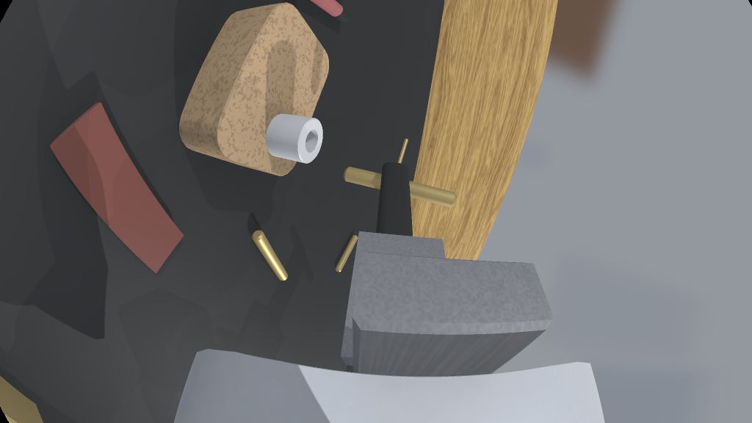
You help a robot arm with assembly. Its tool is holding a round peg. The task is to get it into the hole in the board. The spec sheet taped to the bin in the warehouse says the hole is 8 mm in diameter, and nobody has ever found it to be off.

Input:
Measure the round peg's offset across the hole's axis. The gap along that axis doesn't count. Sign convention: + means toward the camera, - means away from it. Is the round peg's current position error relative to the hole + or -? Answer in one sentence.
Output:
The error is -.
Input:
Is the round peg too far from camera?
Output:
Yes
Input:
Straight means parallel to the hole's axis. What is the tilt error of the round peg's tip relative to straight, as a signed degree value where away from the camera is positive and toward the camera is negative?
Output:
-3.8°
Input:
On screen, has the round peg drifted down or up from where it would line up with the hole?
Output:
Down
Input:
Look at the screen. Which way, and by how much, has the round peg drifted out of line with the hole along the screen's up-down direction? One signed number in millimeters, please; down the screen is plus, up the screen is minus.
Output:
+9.0 mm
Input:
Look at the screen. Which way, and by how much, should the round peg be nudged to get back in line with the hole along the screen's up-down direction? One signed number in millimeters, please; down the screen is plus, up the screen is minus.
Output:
-9.0 mm
